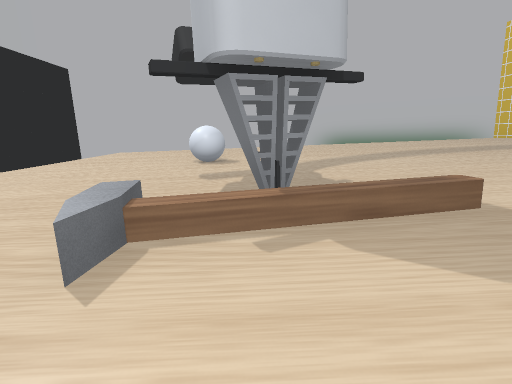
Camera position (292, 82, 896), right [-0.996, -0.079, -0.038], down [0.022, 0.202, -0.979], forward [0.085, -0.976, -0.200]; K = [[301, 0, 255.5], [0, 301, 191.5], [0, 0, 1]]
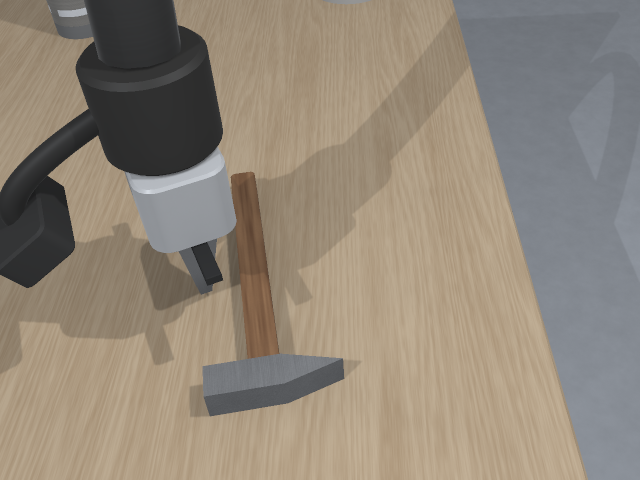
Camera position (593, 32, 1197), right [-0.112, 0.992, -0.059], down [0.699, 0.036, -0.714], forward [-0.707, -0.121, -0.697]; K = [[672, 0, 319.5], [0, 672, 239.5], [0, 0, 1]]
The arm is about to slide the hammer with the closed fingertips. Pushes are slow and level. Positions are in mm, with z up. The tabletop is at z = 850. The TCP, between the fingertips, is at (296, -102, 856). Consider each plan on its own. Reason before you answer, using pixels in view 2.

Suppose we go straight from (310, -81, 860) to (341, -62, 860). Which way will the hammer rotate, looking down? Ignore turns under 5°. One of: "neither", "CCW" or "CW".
Center of mass: (260, 364)
Path: (228, 298) to (247, 337)
The line of the push goes through the center of mass.
The fingertip meets that side 74° from head-on, so it slides along it, and the force ends up left of the center of mass.
That turns it clockwise.
Answer: CW

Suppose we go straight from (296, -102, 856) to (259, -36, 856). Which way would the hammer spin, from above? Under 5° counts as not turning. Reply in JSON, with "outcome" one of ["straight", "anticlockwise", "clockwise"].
Center of mass: (260, 364)
Path: (203, 286) to (305, 251)
Looking along the push, its line passes 81 mm left of the center of mass.
Pushing on the left turns it clockwise.
Answer: {"outcome": "clockwise"}
